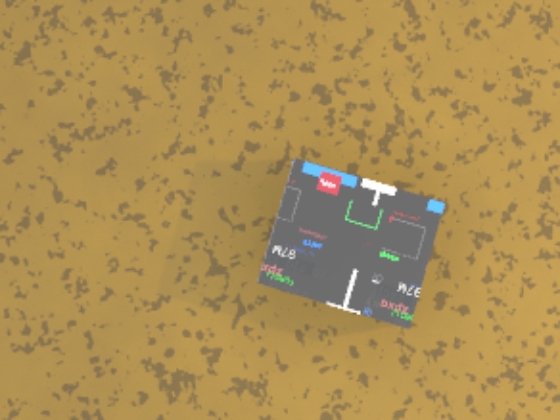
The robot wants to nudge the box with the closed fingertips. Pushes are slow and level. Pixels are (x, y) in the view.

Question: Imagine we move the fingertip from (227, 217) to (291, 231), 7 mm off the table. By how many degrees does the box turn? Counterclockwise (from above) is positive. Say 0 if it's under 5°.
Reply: 0
